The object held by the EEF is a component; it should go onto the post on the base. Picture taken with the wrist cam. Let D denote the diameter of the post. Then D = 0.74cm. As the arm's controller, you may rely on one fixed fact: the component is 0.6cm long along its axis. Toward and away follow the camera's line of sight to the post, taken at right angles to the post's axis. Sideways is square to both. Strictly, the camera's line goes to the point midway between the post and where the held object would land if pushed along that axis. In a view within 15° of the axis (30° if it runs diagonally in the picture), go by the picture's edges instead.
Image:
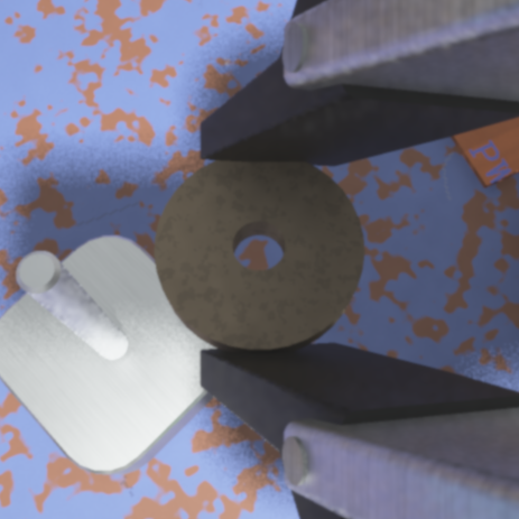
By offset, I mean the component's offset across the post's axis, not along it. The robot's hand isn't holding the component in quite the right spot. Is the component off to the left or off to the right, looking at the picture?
It's off to the right.
